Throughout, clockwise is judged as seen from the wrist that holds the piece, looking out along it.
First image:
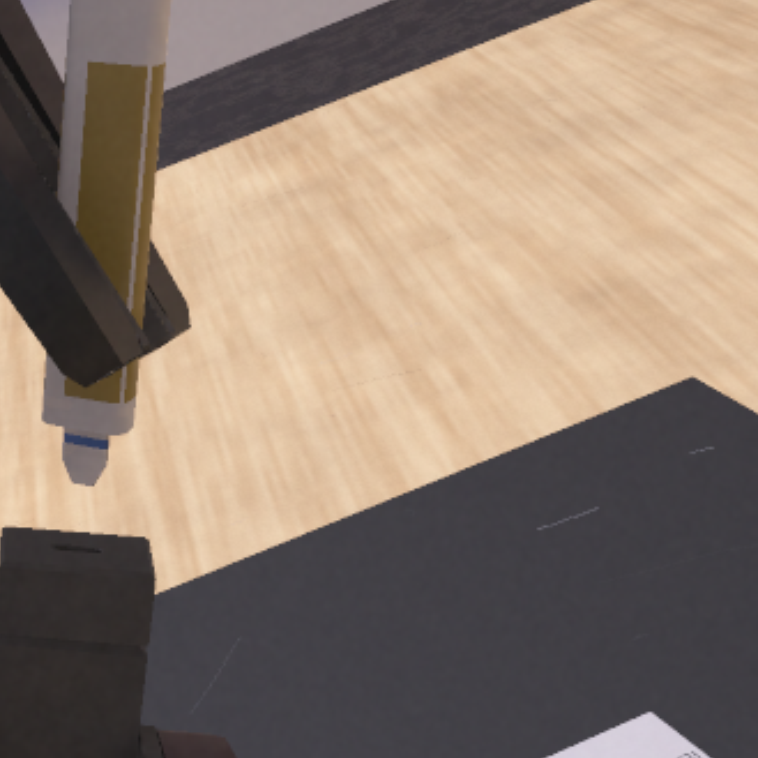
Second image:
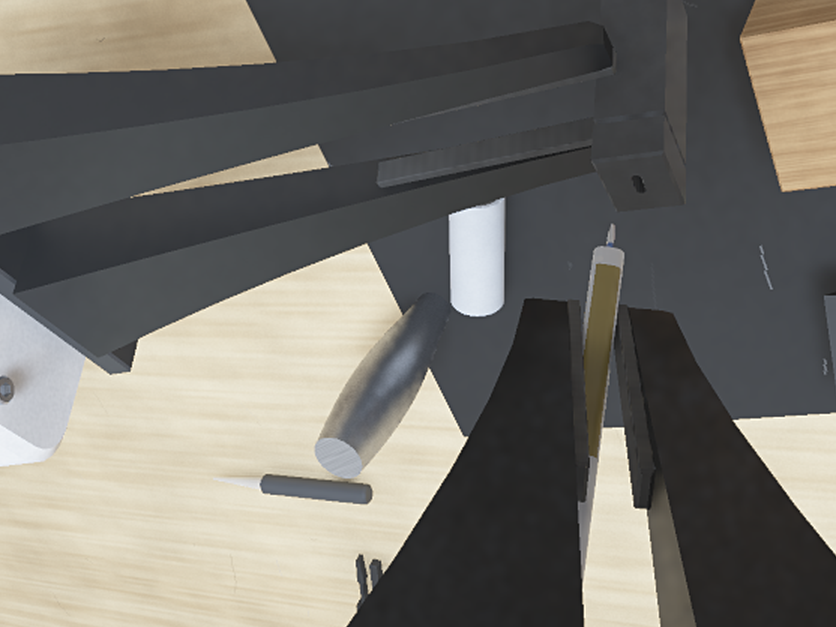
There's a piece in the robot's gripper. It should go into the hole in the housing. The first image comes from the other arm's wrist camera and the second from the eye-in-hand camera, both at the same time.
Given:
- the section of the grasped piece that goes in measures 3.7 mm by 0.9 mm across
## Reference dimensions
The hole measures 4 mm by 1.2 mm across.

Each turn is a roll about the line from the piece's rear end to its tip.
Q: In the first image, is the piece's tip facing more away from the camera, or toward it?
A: Away
